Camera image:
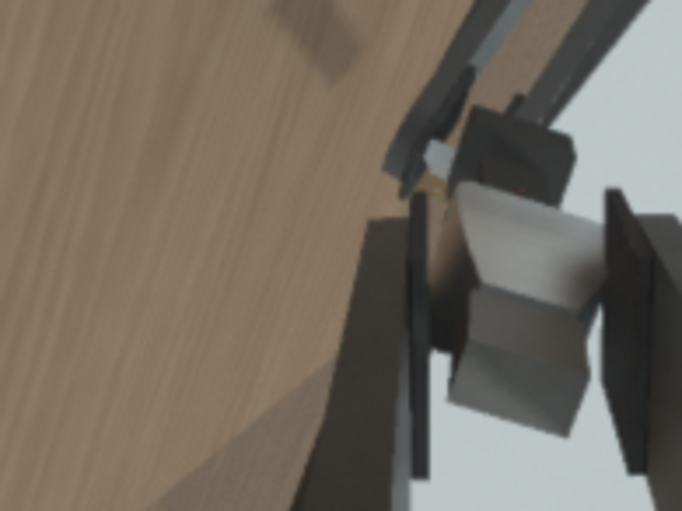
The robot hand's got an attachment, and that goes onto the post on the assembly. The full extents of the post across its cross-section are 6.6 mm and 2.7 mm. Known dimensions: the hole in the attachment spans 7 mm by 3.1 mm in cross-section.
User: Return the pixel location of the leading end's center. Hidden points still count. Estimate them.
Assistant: [510, 156]

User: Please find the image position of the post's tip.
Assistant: [448, 155]

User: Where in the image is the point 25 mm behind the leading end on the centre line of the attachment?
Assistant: [512, 208]

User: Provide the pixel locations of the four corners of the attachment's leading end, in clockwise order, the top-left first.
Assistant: [471, 102], [574, 135], [548, 209], [447, 177]

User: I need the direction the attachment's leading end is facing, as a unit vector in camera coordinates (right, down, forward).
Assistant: [0.03, -0.25, 0.97]

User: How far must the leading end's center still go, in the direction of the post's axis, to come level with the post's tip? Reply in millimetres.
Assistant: Hard to tell from nearly end-on: about 0 to 19 mm. A look from the side would settle it.

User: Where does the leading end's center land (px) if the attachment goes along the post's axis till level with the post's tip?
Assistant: [509, 157]

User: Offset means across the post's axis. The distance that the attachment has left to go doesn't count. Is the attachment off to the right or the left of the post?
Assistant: It's off to the right.

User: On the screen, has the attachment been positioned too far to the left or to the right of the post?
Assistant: It has been positioned too far to the right.

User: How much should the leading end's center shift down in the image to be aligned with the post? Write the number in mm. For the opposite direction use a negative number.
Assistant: 0

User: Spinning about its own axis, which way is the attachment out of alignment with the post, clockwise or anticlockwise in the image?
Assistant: It's out anticlockwise.

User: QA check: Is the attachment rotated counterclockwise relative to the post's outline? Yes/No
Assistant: Yes

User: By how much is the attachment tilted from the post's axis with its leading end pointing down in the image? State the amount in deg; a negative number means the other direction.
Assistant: -19

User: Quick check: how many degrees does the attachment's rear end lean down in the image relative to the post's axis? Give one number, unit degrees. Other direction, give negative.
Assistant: 19

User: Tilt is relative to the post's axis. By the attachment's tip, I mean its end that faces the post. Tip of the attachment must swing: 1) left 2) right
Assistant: 1

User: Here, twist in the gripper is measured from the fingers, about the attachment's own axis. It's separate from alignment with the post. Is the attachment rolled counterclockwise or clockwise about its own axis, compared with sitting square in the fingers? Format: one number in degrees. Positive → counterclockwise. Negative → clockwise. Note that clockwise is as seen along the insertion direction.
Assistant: -18

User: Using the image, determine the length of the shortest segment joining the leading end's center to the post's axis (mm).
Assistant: 9
